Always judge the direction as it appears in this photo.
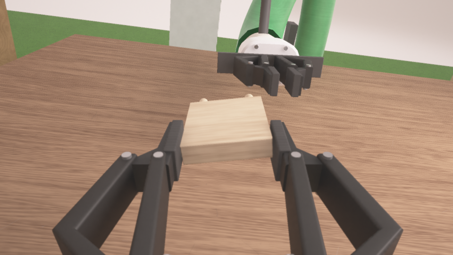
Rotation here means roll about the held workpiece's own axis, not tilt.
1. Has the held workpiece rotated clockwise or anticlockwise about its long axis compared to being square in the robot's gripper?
anticlockwise
